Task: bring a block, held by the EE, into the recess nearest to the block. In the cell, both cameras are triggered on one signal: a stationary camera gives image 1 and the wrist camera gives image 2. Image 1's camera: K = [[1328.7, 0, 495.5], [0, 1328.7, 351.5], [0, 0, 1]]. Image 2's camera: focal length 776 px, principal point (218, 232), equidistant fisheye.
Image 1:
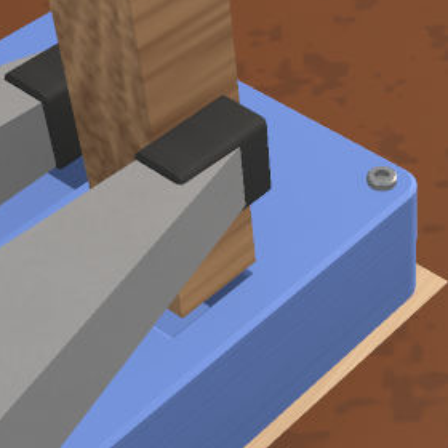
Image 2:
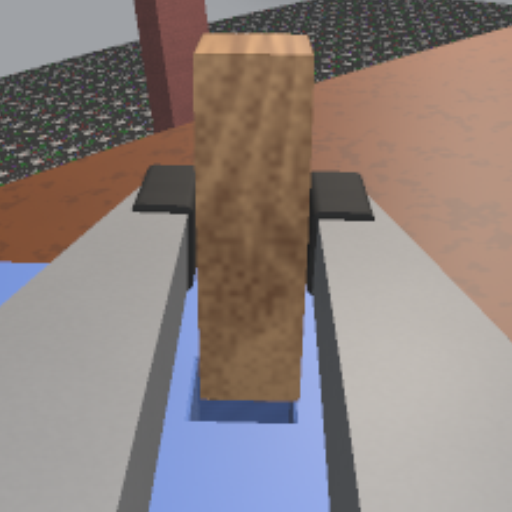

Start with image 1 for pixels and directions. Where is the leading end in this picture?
(182, 267)
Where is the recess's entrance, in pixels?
(171, 279)
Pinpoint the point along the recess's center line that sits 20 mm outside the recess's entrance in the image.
(153, 179)
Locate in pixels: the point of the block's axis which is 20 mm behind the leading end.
(166, 164)
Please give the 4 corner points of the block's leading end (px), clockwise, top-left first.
(107, 272), (182, 218), (256, 262), (182, 319)
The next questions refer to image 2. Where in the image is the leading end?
(250, 373)
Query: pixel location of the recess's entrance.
(243, 388)
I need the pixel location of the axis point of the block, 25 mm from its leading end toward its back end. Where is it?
(252, 235)
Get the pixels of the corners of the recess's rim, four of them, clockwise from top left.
(197, 359), (291, 361), (294, 421), (188, 418)
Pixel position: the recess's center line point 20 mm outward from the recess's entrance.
(244, 282)
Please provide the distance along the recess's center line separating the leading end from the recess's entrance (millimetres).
2
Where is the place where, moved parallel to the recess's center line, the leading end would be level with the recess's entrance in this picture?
(250, 383)
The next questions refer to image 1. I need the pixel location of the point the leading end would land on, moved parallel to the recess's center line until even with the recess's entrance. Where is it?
(184, 277)
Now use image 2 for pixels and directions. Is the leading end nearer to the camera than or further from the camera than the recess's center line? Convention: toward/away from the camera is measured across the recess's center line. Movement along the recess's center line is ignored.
further
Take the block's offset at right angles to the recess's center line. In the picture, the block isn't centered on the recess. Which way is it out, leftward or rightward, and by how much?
Rightward, 1 mm
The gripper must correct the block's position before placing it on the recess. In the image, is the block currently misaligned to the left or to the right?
To the right
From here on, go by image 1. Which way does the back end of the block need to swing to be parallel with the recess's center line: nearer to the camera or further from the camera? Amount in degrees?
1° nearer
